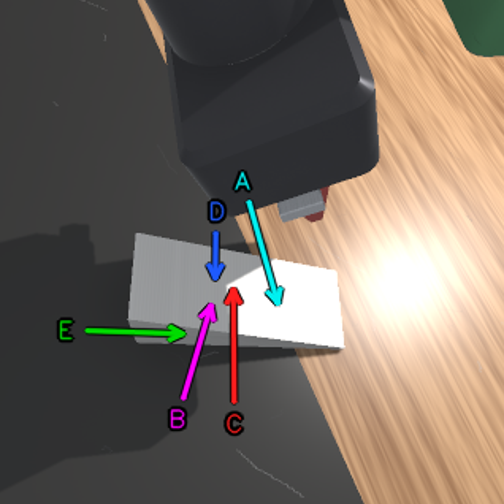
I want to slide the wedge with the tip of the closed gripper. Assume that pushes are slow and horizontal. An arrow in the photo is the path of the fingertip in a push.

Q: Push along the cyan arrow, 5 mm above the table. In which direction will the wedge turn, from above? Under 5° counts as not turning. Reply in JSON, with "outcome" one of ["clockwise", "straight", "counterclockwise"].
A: {"outcome": "clockwise"}
